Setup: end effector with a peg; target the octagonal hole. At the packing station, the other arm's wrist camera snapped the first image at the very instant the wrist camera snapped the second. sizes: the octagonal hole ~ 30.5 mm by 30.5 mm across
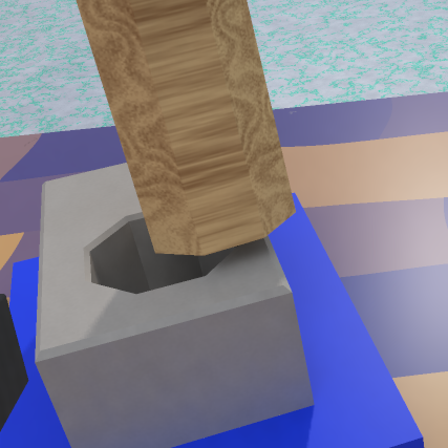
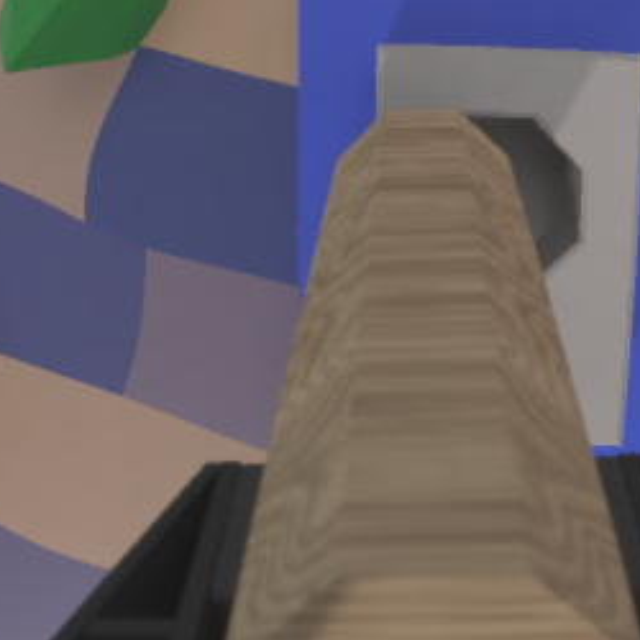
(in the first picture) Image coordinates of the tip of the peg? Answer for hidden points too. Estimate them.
(222, 222)
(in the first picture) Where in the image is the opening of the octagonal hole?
(162, 243)
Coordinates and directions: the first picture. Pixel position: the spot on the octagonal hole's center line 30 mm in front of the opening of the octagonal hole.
(124, 111)
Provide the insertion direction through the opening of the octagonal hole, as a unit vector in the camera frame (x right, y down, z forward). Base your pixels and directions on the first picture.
[0.12, 0.83, 0.54]
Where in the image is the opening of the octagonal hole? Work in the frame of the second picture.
(496, 203)
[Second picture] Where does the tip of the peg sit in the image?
(423, 191)
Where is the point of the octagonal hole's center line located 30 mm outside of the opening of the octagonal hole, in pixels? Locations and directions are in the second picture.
(506, 232)
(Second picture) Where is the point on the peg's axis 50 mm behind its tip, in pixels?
(426, 303)
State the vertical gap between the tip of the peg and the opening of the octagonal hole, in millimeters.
2.6 mm
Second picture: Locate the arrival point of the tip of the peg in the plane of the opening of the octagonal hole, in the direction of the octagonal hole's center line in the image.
(423, 189)
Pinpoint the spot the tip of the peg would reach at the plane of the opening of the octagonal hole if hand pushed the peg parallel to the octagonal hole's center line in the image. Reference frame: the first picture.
(224, 233)
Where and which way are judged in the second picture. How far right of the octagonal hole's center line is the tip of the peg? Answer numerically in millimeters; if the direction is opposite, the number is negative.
-12.8
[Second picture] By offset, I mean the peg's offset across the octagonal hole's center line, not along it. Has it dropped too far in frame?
No
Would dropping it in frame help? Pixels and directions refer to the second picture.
Yes
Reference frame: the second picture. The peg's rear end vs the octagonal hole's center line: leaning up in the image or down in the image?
Down
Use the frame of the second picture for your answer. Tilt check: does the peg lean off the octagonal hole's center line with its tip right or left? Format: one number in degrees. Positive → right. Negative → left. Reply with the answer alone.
-1
